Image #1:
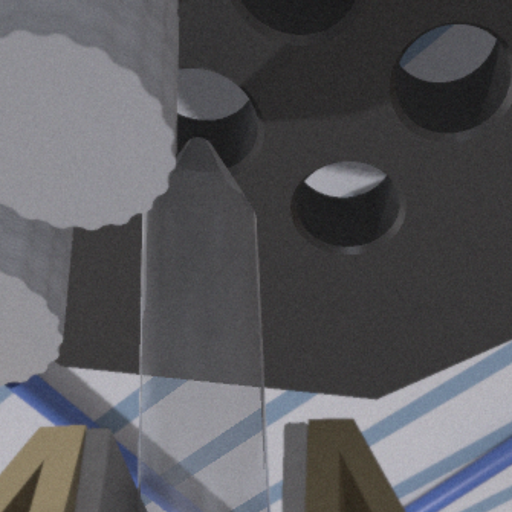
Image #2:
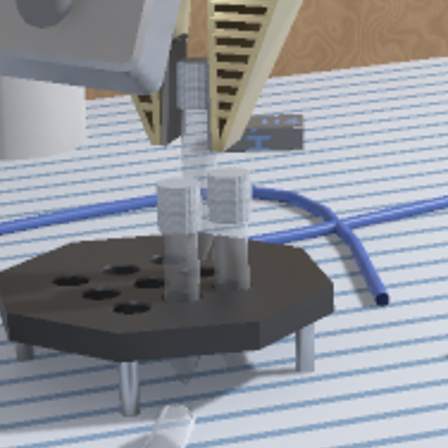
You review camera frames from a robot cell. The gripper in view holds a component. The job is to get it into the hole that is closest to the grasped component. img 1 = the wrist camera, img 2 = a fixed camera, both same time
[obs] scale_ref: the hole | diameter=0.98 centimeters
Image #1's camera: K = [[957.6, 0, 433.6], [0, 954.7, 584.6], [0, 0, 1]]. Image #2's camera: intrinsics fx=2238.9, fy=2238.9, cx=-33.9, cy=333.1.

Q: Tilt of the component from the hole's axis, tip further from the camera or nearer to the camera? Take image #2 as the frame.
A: nearer
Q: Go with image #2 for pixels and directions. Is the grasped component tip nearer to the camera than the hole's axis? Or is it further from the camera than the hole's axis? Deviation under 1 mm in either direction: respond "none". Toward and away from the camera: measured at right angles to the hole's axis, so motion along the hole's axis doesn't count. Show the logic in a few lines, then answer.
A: Image #2: tip at (199, 262), hole at (199, 271)
Image #1: tip at (199, 148), hole at (199, 127)
Let g be the gap along the axis, d the offset away from image #2's camera, and s the offset to the right in image #2
s ≈ 0.1 mm
In image #2 it looks 2.4 mm out along the axis: 0.96 g + 0.29 d = 2.4
In image #1 it looks 1.6 mm out along the axis: 0.59 g + 0.7 d + 0.41 s = 1.6
Solving: g = 2.5 mm, d = 0.2 mm
Final answer: none
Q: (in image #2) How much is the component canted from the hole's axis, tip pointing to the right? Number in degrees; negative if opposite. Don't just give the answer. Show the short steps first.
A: Tip at (199, 262)
50 mm back along its center line: (198, 75)
If it were straight, that would be at (193, 78)
The difference has a component of 4.6 px to the right
At about 3.86 px/mm, that's 4.6 / 3.86 = 1.2 mm
Its rear end leans asin(1.2 / 50) = 1° that way, so its tip points to the left
Final answer: -1
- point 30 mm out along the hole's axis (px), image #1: (197, 407)
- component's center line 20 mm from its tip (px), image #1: (202, 342)
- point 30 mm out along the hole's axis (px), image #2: (195, 162)
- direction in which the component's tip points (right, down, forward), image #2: [0.03, 0.97, 0.24]
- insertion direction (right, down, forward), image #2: [0.06, 0.95, 0.31]
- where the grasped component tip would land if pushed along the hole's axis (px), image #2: (199, 271)
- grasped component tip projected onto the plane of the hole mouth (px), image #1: (199, 128)
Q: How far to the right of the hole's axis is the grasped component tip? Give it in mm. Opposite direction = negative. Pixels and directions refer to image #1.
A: 0.0
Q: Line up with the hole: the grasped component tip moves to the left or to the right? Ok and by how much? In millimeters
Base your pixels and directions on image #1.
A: 0.0 mm
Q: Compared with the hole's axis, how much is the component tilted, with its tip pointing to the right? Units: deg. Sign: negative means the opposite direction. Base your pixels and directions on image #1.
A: -1
